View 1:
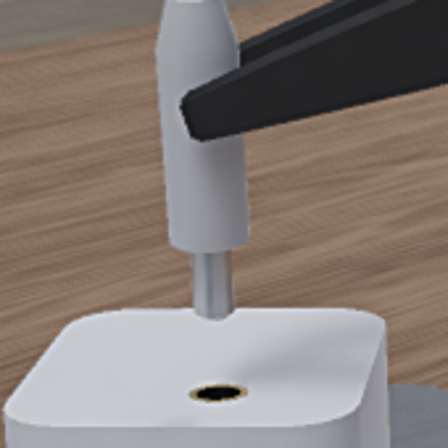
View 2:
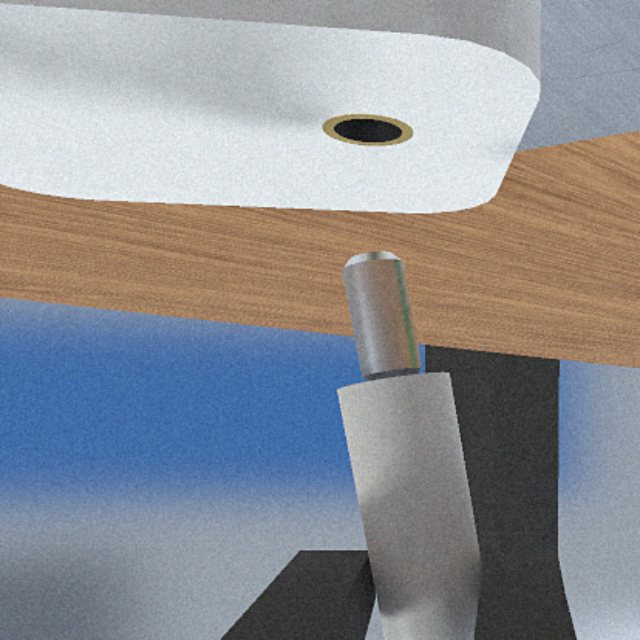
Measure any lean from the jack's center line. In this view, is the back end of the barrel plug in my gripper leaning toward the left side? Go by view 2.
No
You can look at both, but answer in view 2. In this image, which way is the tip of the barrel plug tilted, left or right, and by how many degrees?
Left, 9 degrees
